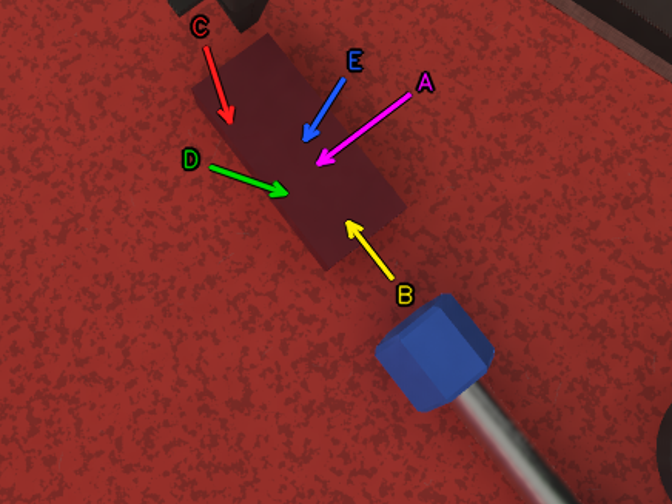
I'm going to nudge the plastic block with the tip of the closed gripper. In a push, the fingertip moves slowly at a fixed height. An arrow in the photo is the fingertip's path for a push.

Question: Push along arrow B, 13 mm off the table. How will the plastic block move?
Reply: It slides along with almost no turn.
